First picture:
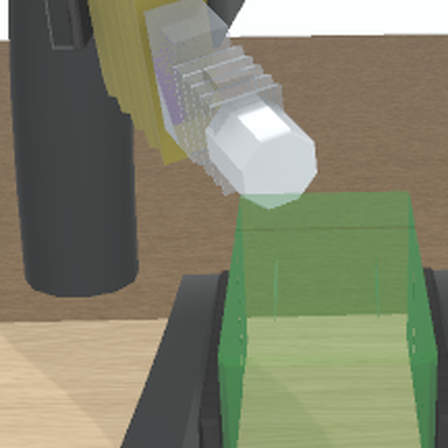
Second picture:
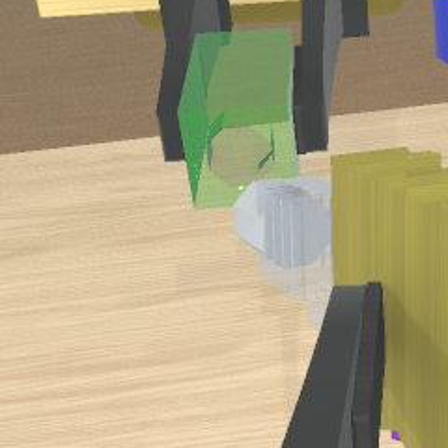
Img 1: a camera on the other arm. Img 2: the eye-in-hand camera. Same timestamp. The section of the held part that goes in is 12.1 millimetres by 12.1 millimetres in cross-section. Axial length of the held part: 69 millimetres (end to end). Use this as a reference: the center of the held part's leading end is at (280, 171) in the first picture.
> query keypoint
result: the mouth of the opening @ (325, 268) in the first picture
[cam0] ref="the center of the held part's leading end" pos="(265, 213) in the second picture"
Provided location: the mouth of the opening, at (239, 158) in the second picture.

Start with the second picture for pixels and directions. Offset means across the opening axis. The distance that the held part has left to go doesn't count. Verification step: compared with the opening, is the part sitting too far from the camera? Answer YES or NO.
NO
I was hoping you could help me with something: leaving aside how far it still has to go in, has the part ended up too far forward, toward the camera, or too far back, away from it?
forward
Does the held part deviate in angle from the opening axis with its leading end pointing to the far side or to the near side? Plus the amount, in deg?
far side, 17 degrees
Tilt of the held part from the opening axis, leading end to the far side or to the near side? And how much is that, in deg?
far side, 17 degrees
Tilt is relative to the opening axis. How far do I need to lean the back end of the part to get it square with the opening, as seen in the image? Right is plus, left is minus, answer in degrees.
-24°
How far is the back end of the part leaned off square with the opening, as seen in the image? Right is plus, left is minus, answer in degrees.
24°
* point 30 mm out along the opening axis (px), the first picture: (324, 182)
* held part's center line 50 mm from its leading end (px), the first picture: (153, 34)
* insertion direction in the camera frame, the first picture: [-0.02, 0.47, -0.88]
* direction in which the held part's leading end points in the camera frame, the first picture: [0.44, 0.56, -0.70]
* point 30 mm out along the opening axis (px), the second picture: (230, 236)
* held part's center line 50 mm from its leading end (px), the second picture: (413, 298)
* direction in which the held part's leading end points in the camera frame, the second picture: [-0.49, -0.33, 0.81]
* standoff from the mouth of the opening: 27.7 mm
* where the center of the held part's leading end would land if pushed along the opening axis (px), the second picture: (271, 143)
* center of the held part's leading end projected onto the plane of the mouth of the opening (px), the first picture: (275, 250)
